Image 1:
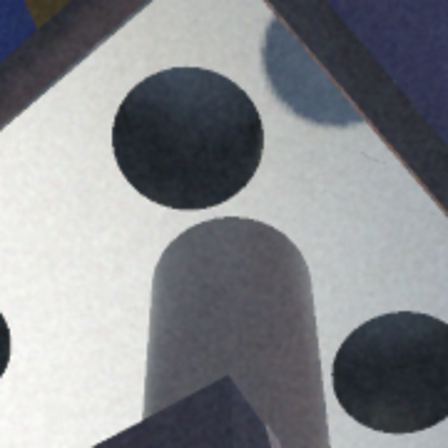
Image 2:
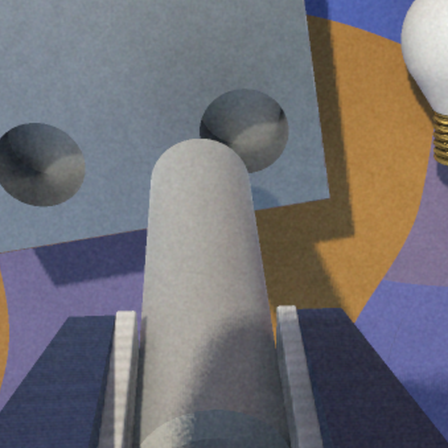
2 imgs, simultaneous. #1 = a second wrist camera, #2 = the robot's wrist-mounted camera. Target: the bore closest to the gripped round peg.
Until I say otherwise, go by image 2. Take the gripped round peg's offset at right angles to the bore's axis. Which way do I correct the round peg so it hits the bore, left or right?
right

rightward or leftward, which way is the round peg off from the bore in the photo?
leftward
